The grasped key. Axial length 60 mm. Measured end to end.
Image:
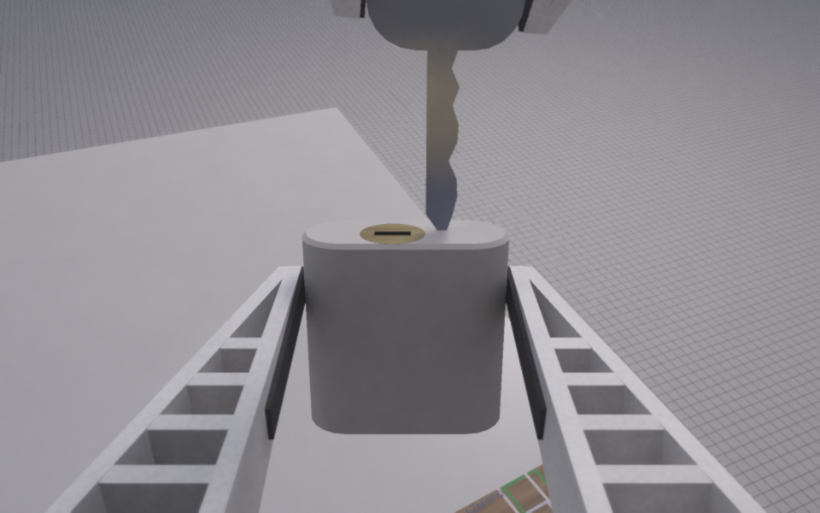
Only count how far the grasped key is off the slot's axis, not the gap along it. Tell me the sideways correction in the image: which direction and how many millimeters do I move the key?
Left, 9.2 mm

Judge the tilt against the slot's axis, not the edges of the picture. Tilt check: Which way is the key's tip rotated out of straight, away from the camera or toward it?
The tip is rotated 8.8° toward the camera.

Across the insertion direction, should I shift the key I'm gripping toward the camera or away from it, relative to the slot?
I should shift it toward the camera.
